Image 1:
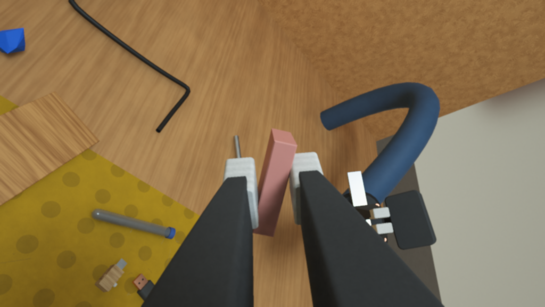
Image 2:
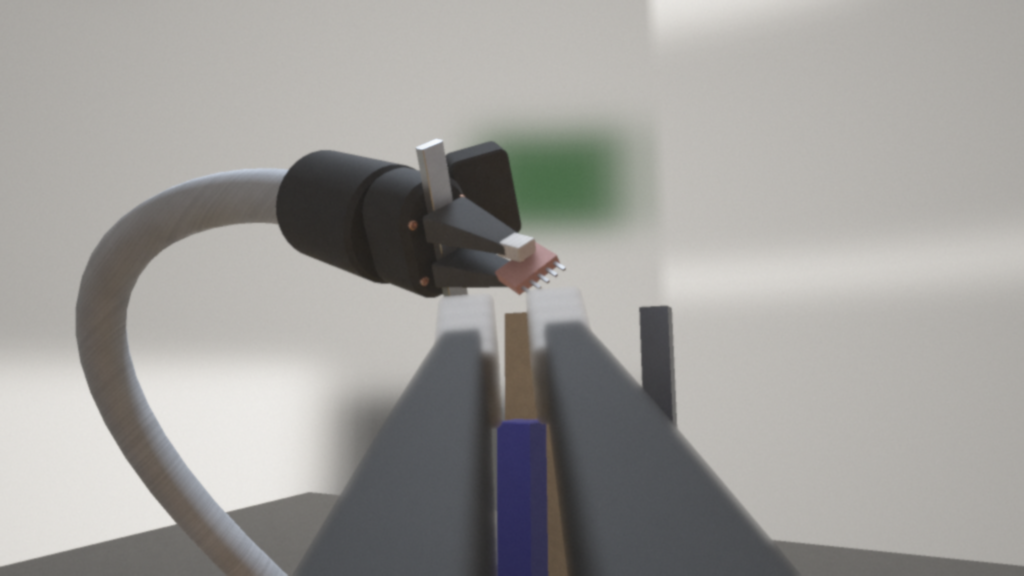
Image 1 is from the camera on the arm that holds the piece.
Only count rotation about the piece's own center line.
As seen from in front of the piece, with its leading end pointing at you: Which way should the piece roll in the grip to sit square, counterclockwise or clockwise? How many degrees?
18° clockwise
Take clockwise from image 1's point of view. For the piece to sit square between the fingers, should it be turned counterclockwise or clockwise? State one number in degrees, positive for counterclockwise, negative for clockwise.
+18
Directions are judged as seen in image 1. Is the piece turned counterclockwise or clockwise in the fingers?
Clockwise
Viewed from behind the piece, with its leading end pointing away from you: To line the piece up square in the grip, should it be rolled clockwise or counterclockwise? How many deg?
18° counterclockwise
